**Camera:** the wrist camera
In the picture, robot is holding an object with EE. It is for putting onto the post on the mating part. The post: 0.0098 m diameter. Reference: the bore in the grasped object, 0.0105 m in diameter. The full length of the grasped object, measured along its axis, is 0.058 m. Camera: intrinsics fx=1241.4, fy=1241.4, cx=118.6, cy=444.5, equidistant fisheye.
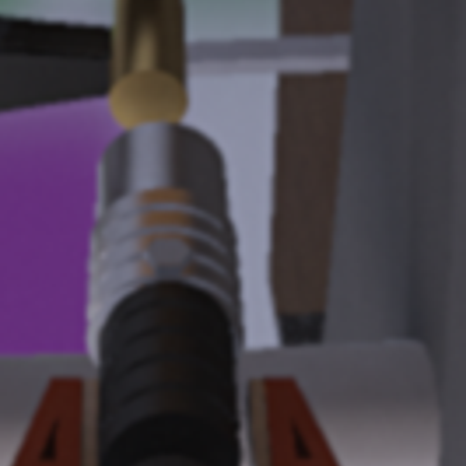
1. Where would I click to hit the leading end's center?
(162, 171)

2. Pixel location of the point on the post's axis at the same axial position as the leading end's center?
(148, 149)

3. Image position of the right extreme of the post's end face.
(188, 102)

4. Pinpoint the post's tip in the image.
(148, 102)

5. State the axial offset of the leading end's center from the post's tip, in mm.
9.6 mm

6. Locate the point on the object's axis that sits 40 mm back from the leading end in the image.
(168, 428)

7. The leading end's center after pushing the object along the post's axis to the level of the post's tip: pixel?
(161, 124)

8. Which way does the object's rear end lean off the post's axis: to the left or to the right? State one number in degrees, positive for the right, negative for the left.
1

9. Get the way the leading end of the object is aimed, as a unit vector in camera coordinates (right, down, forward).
[0.01, -0.78, 0.63]

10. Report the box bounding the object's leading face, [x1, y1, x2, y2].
[98, 120, 225, 219]

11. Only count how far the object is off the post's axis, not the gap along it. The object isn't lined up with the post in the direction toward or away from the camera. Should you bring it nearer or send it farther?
Nearer

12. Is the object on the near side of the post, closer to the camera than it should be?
No
